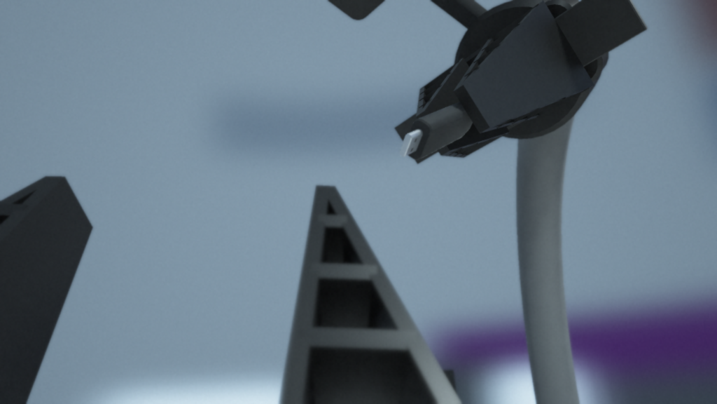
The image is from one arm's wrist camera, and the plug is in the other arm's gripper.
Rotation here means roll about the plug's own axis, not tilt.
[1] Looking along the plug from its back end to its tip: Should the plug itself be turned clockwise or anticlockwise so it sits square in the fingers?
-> anticlockwise
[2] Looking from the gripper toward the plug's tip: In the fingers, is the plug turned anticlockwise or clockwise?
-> clockwise
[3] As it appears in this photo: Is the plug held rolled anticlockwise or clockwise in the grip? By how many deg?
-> anticlockwise, 32°
